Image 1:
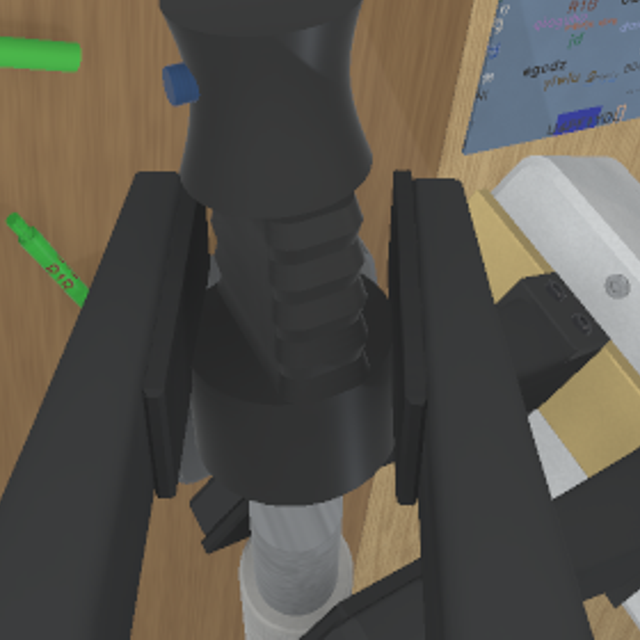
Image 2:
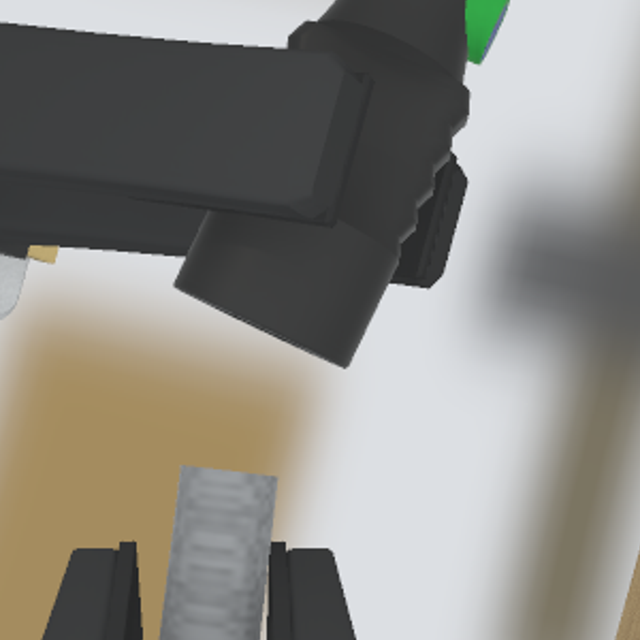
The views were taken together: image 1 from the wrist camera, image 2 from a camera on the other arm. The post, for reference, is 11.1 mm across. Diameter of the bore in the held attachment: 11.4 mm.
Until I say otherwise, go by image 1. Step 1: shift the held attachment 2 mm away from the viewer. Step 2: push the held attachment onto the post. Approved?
Not yet. That move goes the wrong way. Swing the held attachment's rear end 3° to the right and 20° toward the viewer, pivoting on its leading end. Shift the held attachment 2 mm toward the viewer. Then push it straight on.
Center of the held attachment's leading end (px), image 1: (297, 422)
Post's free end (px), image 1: (296, 501)
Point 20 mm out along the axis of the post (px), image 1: (295, 424)
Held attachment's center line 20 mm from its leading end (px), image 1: (285, 271)
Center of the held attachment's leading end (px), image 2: (259, 328)
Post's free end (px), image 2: (229, 471)
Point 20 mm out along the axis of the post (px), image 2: (250, 296)
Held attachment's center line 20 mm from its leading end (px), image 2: (335, 167)
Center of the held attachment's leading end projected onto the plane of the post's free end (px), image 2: (242, 472)
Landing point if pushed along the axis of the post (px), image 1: (297, 485)
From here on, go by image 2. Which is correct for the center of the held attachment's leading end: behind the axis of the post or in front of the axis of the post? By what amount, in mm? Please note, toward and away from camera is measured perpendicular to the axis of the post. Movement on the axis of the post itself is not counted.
1 mm in front
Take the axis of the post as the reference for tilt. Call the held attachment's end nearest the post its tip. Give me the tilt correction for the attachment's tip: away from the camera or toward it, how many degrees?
Toward the camera, 8°
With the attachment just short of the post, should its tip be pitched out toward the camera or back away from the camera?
Out toward the camera
